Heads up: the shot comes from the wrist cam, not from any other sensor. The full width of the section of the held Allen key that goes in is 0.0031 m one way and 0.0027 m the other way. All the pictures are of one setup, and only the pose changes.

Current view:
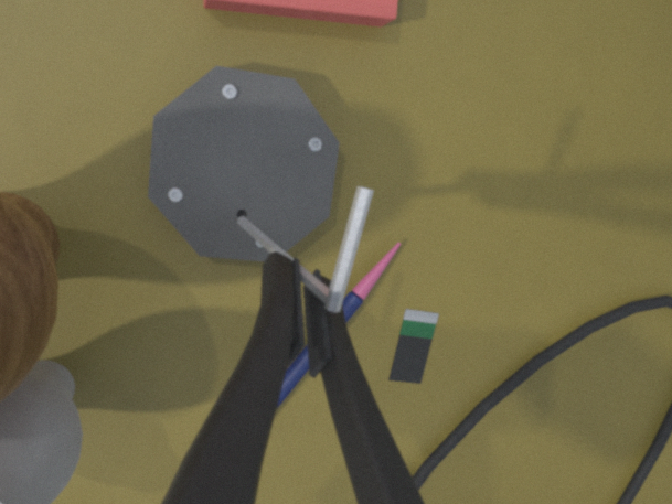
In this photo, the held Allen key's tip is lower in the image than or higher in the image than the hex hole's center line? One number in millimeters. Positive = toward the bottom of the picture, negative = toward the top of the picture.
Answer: 1

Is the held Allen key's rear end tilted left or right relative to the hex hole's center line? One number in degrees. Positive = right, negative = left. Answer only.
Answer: 10

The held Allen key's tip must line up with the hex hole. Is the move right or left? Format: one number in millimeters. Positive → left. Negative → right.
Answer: -1

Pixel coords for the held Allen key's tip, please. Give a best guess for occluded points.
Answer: [241, 220]

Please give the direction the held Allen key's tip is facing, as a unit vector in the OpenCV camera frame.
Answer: [-0.38, -0.34, 0.86]

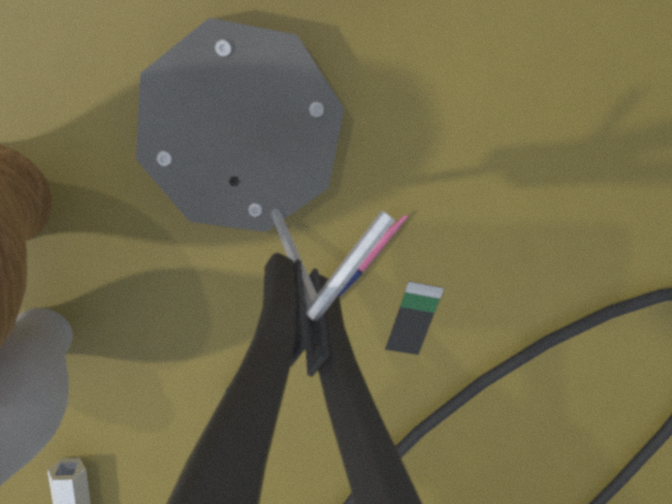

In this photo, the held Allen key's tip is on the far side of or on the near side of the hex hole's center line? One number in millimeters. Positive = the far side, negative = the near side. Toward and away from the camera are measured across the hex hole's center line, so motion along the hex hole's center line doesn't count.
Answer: 10

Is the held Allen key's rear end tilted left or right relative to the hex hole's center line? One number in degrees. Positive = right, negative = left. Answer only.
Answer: 4

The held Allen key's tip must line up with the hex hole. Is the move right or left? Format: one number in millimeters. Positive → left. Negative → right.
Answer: 11

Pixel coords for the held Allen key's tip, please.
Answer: [275, 212]

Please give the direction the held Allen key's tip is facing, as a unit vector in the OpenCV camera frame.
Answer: [-0.17, -0.40, 0.90]

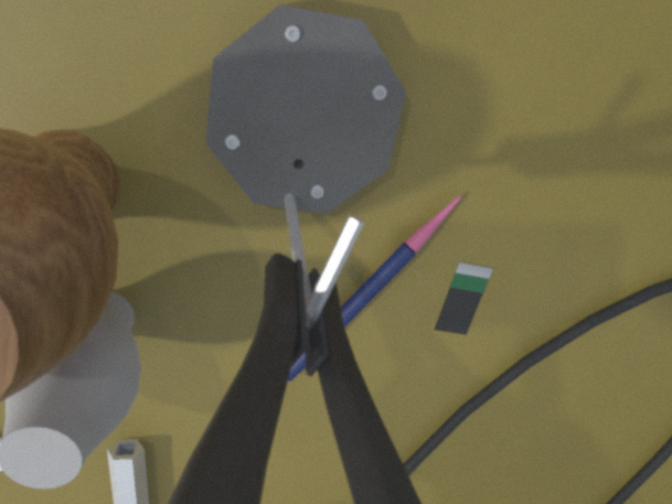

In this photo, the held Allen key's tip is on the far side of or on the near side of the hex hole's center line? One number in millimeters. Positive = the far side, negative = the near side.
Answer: 7

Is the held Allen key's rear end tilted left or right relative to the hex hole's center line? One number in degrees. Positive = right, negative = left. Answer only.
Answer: -3

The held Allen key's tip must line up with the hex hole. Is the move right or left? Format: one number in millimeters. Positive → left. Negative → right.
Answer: -6

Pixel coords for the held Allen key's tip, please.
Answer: [289, 197]

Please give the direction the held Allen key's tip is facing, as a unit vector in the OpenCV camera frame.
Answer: [-0.09, -0.50, 0.86]

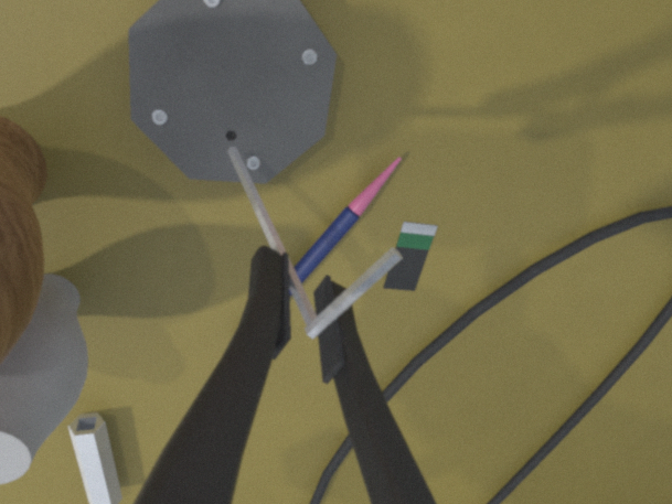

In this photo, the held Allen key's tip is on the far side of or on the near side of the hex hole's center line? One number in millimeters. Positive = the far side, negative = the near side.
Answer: 1

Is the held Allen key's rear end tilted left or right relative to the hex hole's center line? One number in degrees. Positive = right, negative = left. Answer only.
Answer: 8

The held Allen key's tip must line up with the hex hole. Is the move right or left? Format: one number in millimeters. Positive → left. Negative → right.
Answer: -1

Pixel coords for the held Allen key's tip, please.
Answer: [232, 150]

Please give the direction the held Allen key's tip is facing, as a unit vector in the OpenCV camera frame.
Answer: [-0.34, -0.70, 0.63]

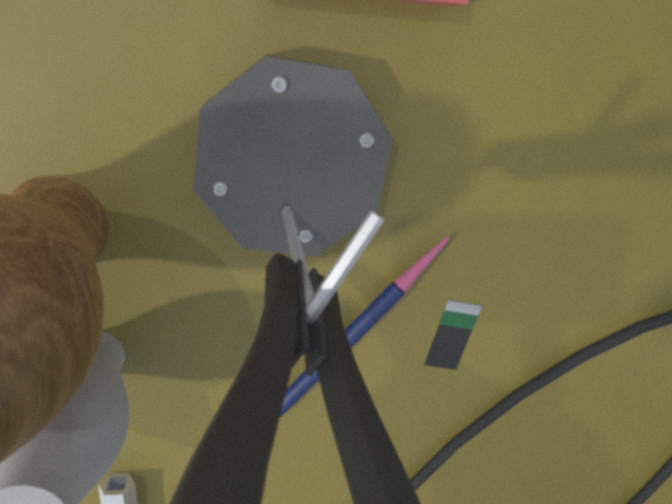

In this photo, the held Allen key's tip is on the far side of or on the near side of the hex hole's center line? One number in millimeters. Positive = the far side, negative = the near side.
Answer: 0

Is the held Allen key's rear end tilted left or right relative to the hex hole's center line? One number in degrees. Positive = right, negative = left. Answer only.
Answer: 0

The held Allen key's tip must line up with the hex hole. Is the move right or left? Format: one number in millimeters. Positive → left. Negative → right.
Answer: 0

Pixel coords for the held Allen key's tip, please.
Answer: [286, 210]

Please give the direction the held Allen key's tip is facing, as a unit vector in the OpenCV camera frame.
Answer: [-0.11, -0.42, 0.90]

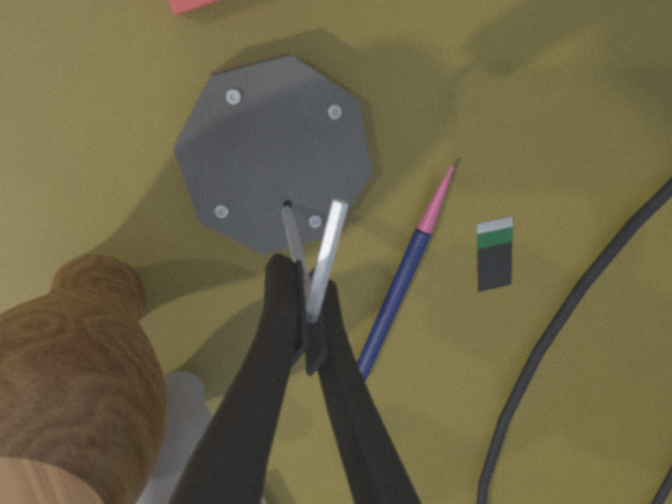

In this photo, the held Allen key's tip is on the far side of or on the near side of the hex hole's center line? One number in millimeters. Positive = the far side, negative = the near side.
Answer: -1

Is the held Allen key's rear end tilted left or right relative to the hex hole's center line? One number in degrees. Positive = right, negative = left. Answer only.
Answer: -2

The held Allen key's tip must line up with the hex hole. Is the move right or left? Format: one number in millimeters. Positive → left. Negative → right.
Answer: -1

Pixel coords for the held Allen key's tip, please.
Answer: [286, 210]

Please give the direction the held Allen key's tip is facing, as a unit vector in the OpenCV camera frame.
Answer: [-0.11, -0.42, 0.90]

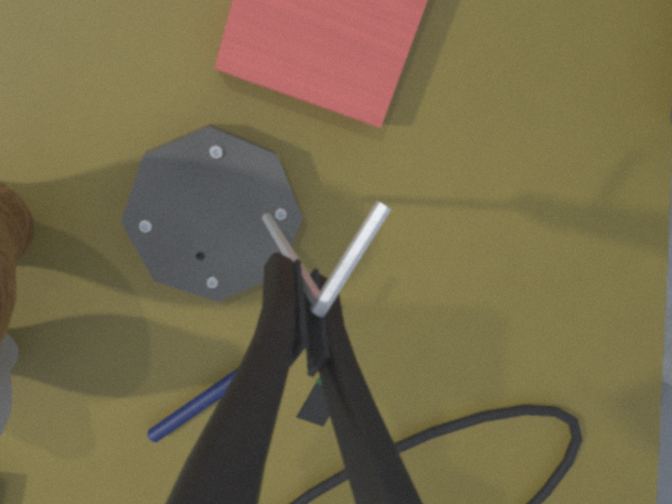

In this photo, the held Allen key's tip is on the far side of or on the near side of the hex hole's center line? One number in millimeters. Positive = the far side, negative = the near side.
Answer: -17

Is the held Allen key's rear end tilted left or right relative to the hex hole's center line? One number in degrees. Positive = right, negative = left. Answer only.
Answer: 4

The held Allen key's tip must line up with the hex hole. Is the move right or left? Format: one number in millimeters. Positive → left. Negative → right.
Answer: 23

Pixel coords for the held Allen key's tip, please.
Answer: [266, 217]

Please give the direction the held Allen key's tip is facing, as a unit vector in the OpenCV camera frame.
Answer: [-0.23, -0.37, 0.90]

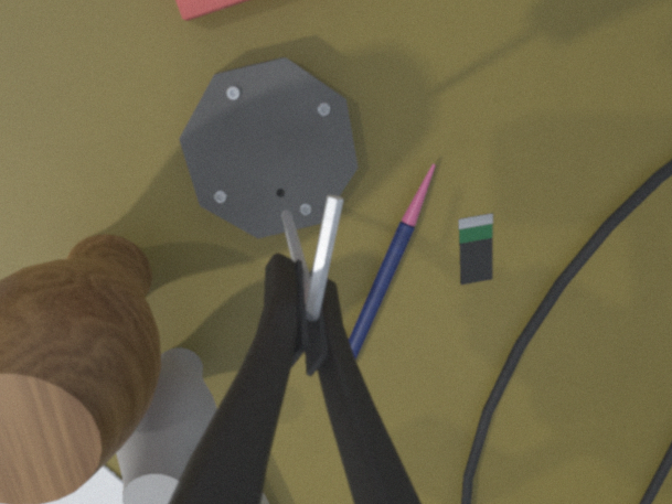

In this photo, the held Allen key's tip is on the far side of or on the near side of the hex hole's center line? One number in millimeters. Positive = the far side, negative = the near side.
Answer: 0

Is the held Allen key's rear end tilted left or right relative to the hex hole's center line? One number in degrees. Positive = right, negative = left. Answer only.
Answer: 0

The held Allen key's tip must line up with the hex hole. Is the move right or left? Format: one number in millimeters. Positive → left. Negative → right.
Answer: 0

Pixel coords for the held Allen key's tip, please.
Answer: [286, 214]

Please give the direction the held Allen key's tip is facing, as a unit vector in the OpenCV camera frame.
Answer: [-0.11, -0.40, 0.91]
